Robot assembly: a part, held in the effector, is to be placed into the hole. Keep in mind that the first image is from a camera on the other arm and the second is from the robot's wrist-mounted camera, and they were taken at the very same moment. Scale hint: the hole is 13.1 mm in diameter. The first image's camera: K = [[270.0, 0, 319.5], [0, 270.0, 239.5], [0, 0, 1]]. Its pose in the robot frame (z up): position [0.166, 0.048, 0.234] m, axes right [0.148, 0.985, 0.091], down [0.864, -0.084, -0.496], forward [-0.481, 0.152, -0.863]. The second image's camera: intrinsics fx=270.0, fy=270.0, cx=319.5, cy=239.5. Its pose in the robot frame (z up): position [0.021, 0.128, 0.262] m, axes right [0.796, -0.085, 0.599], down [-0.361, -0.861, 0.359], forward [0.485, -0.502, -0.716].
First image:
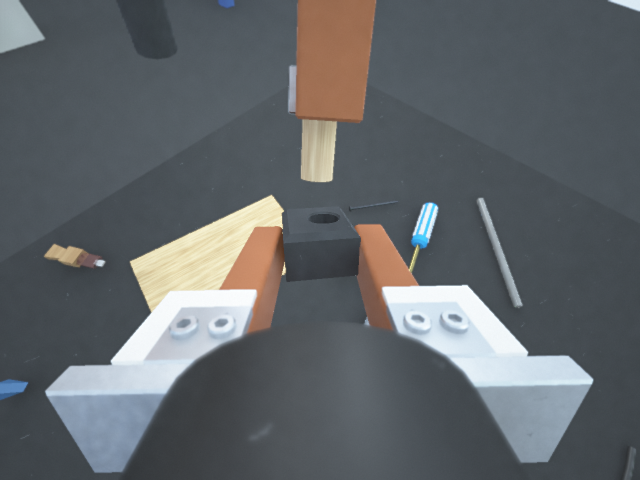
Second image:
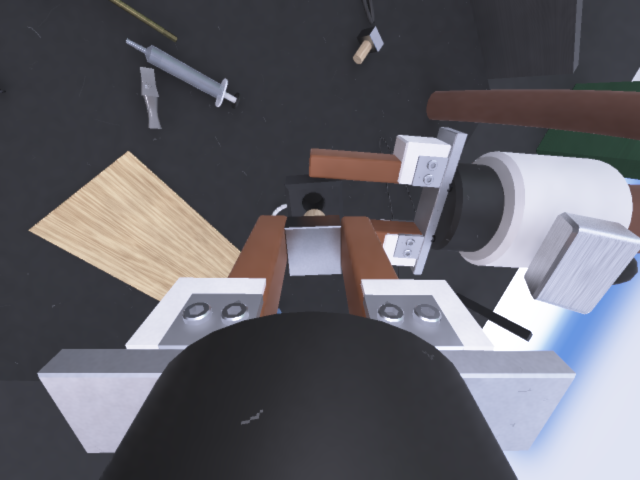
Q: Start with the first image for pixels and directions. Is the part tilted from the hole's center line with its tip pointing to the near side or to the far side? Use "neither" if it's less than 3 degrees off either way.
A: neither
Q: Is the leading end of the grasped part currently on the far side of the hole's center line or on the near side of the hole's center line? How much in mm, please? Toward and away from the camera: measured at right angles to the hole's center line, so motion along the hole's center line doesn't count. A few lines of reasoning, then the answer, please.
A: The first image: tip at [316, 178], hole at [323, 217]
The second image: tip at [314, 220], hole at [313, 203]
Let g be the gap along the axis, d the offset away from the first image's camera, and s the offset to the right in the first image
s ≈ -2.7 mm
In the first image it looks 15.5 mm out along the axis: 0.94 g + 0.35 d = 15.5
In the second image it looks 0.4 mm across the axis (right is positive): -0.99 d + 0.1 s = 0.4
Solving: g = 16.7 mm, d = -0.7 mm
Answer: Near side, 0.7 mm
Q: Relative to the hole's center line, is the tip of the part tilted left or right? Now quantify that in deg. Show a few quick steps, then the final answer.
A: Tip at [316, 178]
20 mm back along its center line: [319, 124]
If it were straight, that would be at [315, 124]
The difference has a component of 3.8 px right
At about 2.7 px/mm, that's 3.8 / 2.7 = 1.4 mm
Its rear end leans asin(1.4 / 20) = 4° that way, so its tip points left
Answer: Left, 4 degrees
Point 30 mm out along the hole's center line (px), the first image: [323, 143]
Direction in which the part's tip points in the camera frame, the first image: [-0.06, 0.91, 0.41]
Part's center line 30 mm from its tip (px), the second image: [314, 245]
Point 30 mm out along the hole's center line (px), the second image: [313, 227]
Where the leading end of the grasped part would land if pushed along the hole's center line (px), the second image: [314, 207]
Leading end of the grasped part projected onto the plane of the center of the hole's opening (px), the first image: [317, 217]
